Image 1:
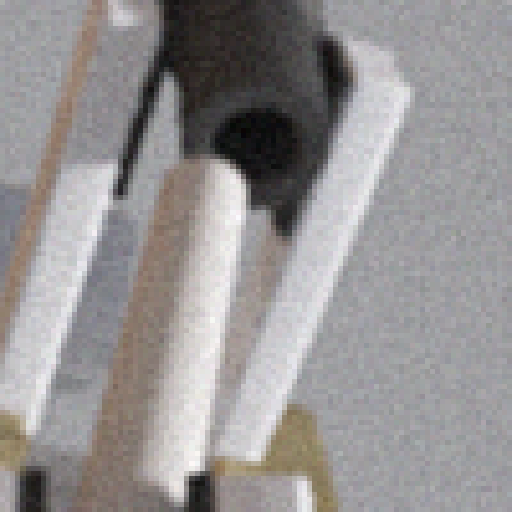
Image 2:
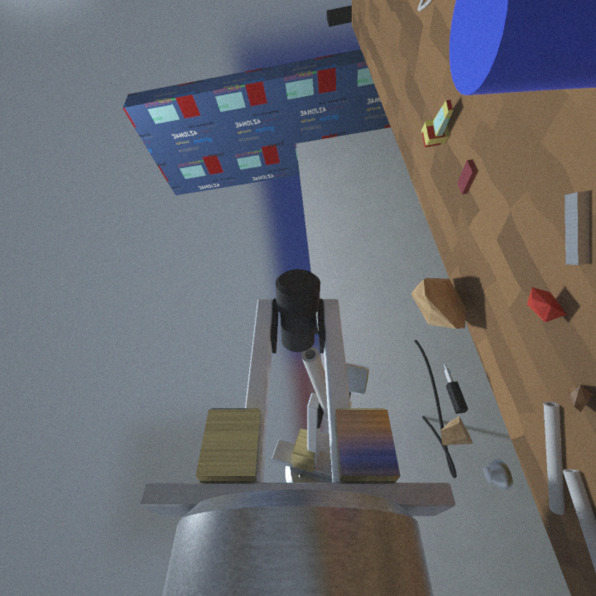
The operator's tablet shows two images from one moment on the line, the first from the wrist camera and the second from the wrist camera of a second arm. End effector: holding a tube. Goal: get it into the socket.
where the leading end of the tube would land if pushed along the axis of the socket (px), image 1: (197, 147)
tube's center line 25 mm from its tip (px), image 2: (317, 376)
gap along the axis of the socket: 9.0 mm

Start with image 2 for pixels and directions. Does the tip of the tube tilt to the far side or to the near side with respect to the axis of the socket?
near side
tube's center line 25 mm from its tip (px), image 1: (179, 295)
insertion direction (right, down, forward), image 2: [0.00, -0.79, -0.61]
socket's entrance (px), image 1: (255, 149)
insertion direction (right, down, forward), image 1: [-0.02, -0.72, 0.70]
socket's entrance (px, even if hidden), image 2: (298, 339)
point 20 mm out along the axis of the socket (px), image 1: (269, 263)
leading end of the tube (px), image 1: (201, 197)
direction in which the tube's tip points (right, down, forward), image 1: [0.13, -0.52, 0.85]

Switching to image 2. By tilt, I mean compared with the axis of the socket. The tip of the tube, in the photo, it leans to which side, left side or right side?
left
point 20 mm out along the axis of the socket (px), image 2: (298, 365)

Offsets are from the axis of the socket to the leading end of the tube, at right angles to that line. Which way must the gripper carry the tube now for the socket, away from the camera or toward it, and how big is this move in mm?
Away from the camera, 1.5 mm.

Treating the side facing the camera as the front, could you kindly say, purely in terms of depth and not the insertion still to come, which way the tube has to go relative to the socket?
Toward the back
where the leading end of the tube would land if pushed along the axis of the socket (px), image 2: (310, 342)
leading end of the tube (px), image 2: (310, 354)

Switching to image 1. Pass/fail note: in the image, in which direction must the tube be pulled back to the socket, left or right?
Right

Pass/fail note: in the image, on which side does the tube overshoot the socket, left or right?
Left
